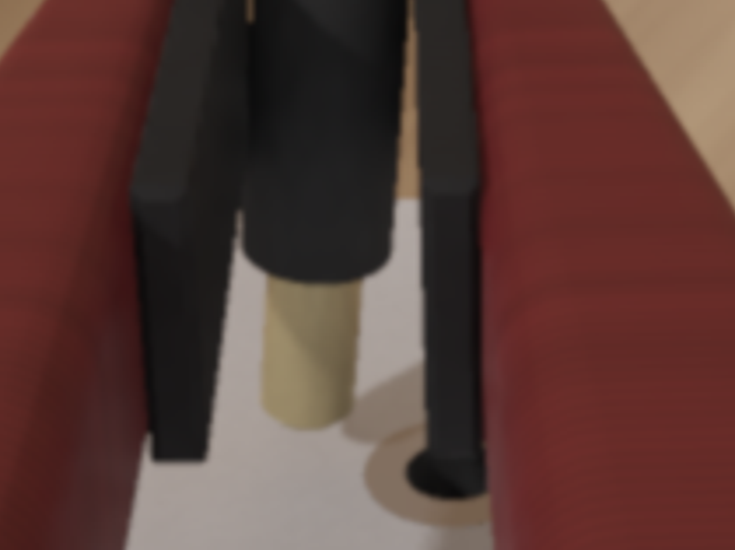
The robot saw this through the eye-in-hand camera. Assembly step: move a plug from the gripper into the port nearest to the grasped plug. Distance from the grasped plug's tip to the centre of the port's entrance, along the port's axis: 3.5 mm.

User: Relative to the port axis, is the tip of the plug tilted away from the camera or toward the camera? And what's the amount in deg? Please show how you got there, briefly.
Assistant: Tip at (306, 412)
20 mm back along its center line: (325, 101)
If it were straight, that would be at (287, 98)
The difference has a component of 2.8 px toward the camera
At about 7.79 px/mm, that's 2.8 / 7.79 = 0.4 mm
Its tail end leans asin(0.4 / 20) = 1° that way, so its tip points away from the camera
Answer: 1° away
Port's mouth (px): (454, 471)
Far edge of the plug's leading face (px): (306, 393)
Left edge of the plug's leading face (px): (273, 411)
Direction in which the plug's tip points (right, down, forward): [-0.07, 0.93, 0.37]
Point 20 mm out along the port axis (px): (444, 161)
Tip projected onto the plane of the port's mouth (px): (309, 463)
